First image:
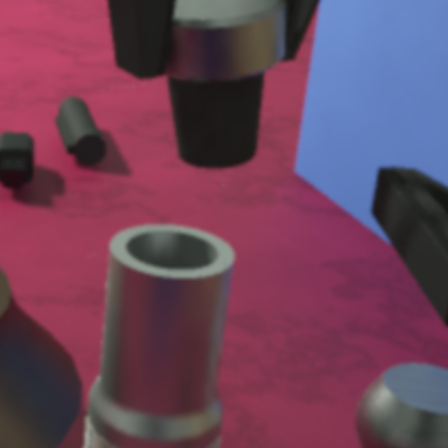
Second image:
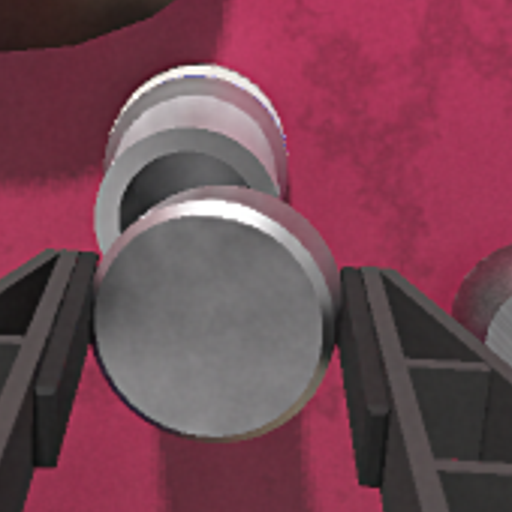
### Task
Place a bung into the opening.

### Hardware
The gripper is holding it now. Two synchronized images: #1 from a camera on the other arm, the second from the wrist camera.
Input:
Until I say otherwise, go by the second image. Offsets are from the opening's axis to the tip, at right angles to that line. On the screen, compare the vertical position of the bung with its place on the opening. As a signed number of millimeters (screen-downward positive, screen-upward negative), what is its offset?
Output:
+0.7 mm
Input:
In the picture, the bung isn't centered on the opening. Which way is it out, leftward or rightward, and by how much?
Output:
Rightward, 7.9 mm
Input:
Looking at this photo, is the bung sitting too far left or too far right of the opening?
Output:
It's sitting too far right.
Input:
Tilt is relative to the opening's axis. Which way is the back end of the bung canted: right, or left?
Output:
It's canted left.
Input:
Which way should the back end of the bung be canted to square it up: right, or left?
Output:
It should be canted right.
